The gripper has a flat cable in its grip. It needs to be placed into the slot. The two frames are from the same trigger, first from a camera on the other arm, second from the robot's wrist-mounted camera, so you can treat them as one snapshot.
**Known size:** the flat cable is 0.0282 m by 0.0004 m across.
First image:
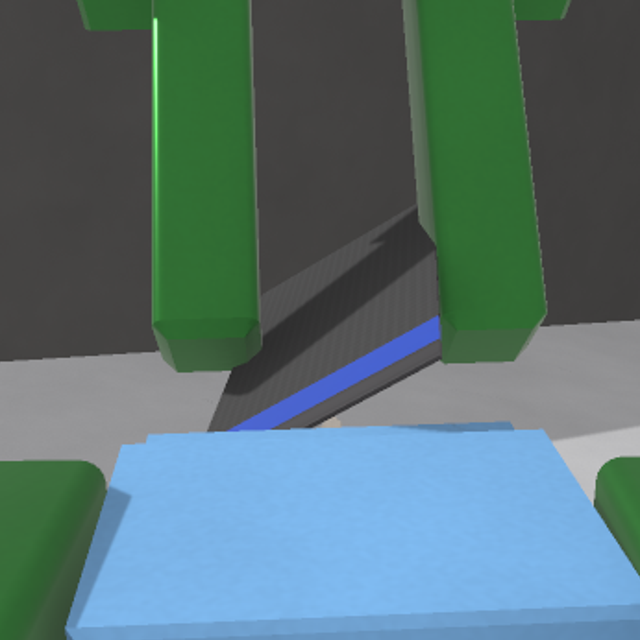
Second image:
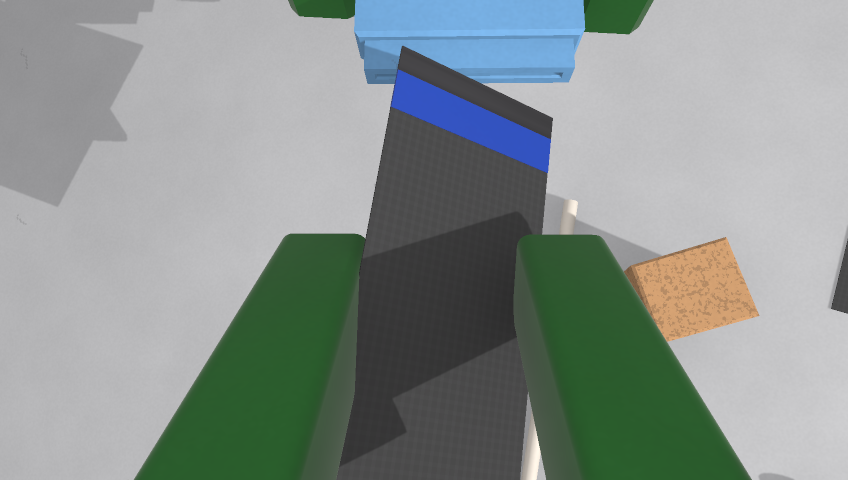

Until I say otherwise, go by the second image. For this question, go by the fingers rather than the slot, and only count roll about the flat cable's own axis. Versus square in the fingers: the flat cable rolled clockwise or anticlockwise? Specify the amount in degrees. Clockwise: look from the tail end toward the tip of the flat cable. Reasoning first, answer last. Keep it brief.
Across its tip, its midline runs from (406, 48) to (548, 116)
Square in the fingers, that would run from (396, 75) to (569, 94)
So it's rolled about 31° clockwise
So: Clockwise, 31 degrees
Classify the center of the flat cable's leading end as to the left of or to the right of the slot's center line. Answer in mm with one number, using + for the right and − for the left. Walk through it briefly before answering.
Tip at (482, 84), slot at (468, 75)
Gap along the axis ≈ 2.3 mm
Pushed straight in, it lands at (482, 71)
Its miss has a component of 14.0 px to the right
Scale that way ≈ 6.44 px/mm
Offset = 14.0 / 6.44 = 2.2 mm
So: 2.2
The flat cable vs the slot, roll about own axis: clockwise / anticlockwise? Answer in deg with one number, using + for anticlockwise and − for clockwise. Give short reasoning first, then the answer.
Across its tip, its midline runs from (406, 48) to (548, 116)
Matched to the slot, that would run from (396, 75) to (569, 94)
So it's rolled about 31° clockwise
So: -31
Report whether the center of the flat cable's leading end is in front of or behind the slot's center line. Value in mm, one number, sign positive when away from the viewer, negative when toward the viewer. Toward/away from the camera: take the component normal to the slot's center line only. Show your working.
The second image: tip at (482, 84), slot at (468, 75)
The first image: tip at (305, 429), slot at (330, 451)
Let g be the gap along the axis, d the offset away from the second image's camera, and s the offset to the right in the second image
s ≈ 2.2 mm
In the second image it looks 1.4 mm out along the axis: 0.87 g + 0.5 d - 0.01 s = 1.4
In the first image it looks 2.4 mm out along the axis: 0.4 g - 0.9 d + 0.17 s = 2.4
Solving: g = 2.3 mm, d = -1.2 mm
So: -1.2
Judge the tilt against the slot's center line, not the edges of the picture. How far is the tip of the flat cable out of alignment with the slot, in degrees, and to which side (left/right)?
8 degrees, right
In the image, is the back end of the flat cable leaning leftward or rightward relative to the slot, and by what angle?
Leftward, 8°
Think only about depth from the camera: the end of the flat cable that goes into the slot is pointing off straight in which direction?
Away from the camera
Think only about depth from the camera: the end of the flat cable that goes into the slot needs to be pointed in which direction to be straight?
Toward the camera
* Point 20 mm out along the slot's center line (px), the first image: (318, 377)
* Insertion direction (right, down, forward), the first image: [0.04, 0.39, -0.92]
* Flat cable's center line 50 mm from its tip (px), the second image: (436, 422)
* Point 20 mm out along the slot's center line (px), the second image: (469, 197)
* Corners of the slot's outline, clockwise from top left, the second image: (378, 75), (559, 73), (558, 76), (378, 78)
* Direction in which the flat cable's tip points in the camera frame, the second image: [0.15, -0.94, 0.30]
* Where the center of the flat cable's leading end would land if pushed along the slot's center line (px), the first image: (306, 438)
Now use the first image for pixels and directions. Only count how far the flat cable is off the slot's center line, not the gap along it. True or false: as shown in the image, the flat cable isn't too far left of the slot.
False
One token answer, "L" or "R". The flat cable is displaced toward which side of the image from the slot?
L
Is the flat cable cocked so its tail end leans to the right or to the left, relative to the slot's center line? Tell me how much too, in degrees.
Right, 8 degrees
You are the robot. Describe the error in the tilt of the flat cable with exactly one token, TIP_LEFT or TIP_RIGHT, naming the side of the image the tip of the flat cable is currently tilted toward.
TIP_LEFT
